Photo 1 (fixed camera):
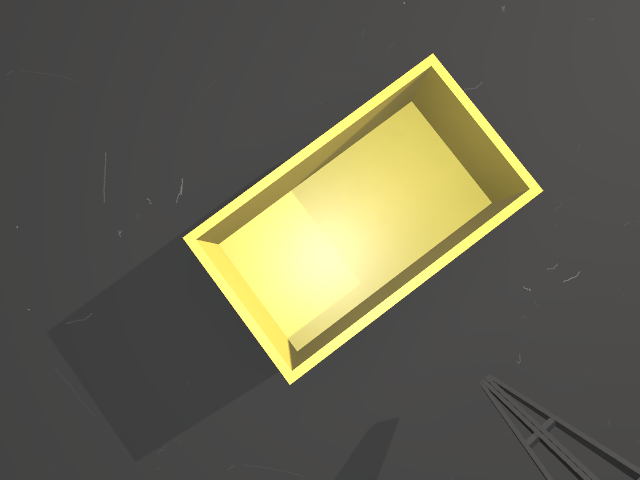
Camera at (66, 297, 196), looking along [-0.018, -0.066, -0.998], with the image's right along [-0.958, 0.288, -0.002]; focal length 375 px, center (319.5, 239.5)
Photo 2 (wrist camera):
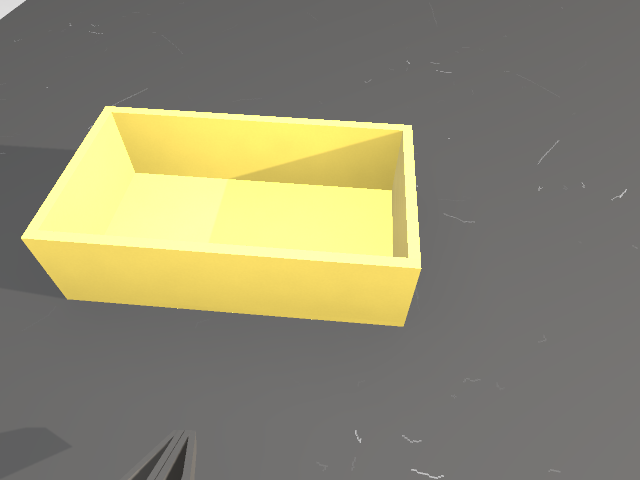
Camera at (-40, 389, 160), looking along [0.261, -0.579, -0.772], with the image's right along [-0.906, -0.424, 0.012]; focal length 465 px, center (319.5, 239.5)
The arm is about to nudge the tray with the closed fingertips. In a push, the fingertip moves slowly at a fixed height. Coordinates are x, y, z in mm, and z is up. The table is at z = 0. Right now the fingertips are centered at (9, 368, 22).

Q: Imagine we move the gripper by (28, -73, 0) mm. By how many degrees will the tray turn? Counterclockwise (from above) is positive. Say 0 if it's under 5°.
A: 0

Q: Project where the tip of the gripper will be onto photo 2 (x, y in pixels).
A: (236, 231)

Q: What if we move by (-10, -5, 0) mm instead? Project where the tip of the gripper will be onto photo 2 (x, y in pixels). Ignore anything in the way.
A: (224, 441)
